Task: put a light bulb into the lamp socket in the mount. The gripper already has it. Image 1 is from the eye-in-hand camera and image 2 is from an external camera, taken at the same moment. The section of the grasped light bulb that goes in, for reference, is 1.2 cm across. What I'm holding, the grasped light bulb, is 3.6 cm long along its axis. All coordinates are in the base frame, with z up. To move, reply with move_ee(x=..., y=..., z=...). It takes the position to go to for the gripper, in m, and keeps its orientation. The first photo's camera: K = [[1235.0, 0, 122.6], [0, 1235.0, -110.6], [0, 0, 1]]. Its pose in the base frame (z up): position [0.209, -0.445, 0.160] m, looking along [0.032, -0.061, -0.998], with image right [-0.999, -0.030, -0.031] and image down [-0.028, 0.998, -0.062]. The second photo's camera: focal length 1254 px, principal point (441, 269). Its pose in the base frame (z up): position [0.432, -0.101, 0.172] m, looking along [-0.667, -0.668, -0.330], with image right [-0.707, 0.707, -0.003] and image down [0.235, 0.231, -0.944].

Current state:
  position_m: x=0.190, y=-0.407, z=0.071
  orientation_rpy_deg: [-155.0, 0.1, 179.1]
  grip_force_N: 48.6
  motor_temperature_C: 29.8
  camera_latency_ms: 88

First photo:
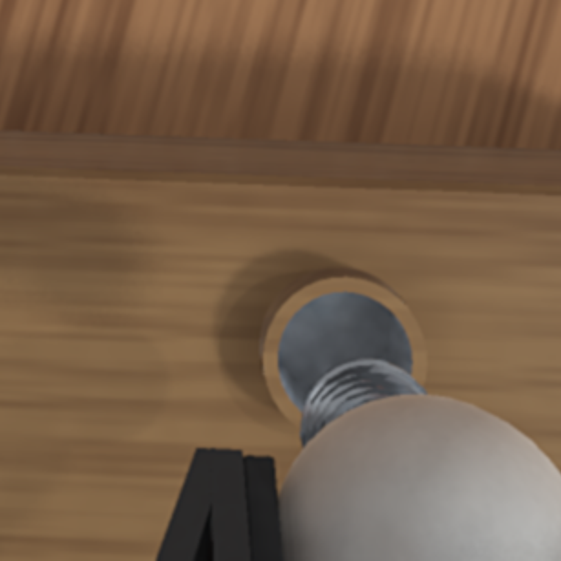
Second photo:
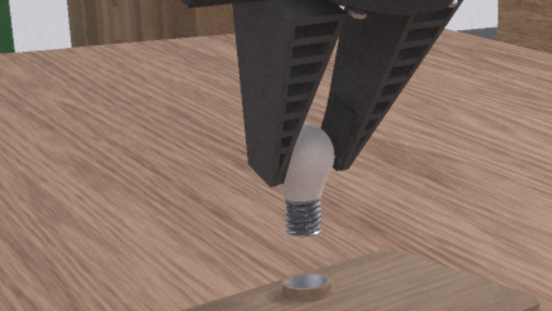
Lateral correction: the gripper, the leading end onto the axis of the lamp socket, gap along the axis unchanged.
move_ee(x=0.189, y=-0.407, z=0.071)
